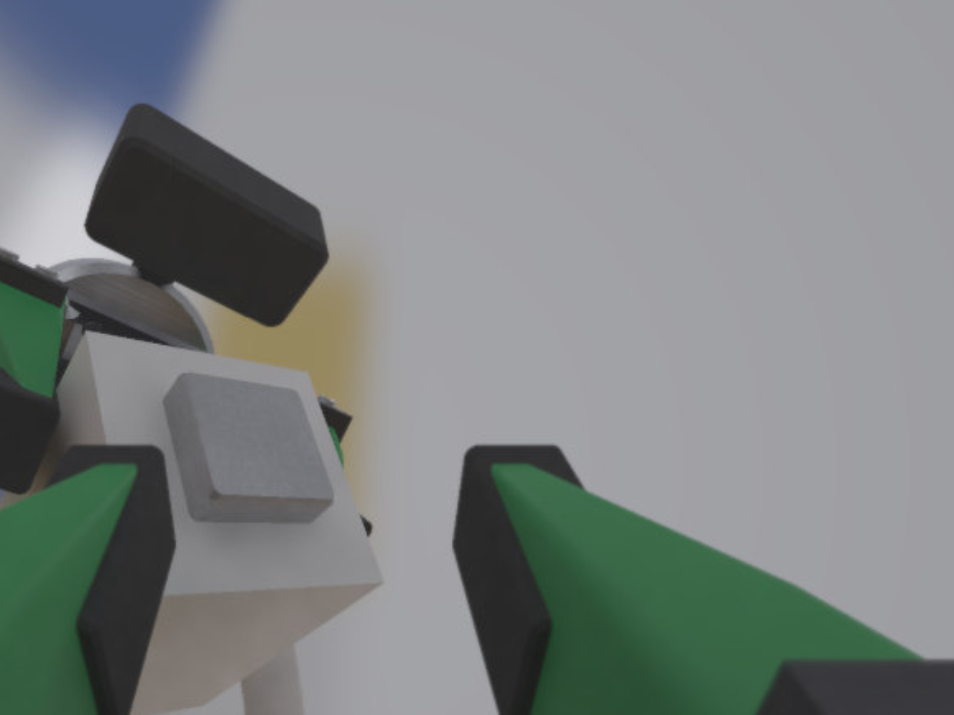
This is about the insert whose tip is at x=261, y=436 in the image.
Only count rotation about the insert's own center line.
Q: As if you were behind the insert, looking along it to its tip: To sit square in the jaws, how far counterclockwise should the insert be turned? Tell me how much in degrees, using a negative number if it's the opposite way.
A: +18
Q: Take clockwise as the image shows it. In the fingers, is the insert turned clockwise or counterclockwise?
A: Counterclockwise
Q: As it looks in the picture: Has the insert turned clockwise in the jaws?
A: No
